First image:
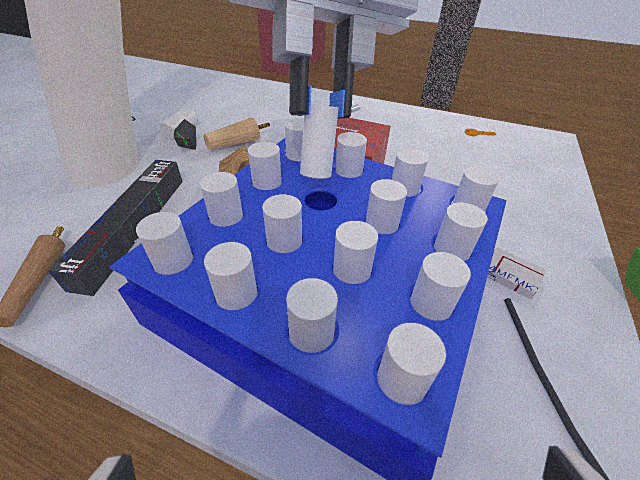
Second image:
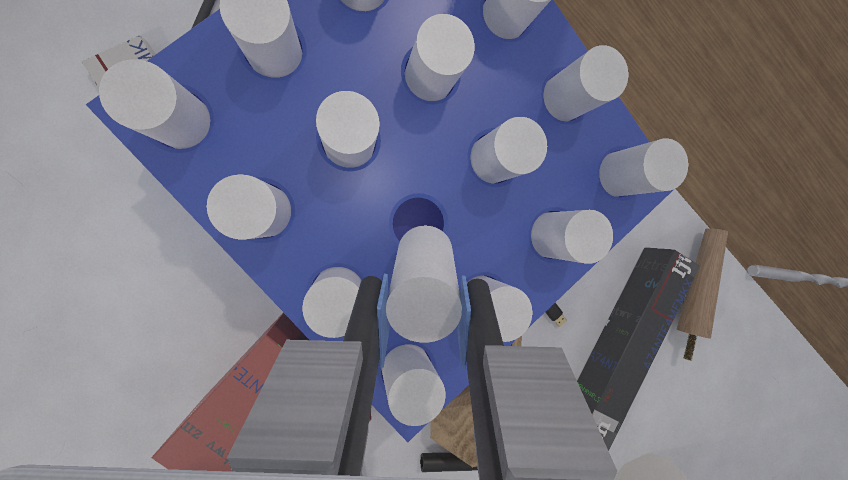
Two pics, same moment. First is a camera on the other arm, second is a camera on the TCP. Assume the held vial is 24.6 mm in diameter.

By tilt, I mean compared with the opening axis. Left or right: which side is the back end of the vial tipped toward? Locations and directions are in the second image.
Left
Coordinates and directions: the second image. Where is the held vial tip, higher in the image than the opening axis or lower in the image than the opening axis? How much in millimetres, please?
lower, 12.3 mm
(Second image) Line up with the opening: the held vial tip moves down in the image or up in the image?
up
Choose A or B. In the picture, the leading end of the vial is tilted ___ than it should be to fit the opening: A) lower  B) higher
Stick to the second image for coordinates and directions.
B
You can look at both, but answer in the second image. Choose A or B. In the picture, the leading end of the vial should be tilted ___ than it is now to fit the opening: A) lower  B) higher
A
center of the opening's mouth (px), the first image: (320, 199)
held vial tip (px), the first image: (315, 175)
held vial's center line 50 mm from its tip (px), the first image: (321, 107)
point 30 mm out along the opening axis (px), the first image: (321, 166)
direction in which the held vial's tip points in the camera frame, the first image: [-0.10, 0.92, 0.38]
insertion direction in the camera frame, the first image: [-0.02, 0.72, 0.69]
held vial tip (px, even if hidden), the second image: (425, 250)
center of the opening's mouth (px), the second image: (419, 223)
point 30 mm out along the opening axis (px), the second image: (432, 223)
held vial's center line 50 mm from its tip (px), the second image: (423, 308)
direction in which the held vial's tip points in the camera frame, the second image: [0.02, -0.36, 0.93]
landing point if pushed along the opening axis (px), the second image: (419, 248)
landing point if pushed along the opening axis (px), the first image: (315, 190)
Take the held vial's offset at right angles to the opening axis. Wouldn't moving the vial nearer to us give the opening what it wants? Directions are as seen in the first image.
Yes
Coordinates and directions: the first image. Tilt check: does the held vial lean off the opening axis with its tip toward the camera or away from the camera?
toward
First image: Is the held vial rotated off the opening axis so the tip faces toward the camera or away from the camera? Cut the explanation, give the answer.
toward
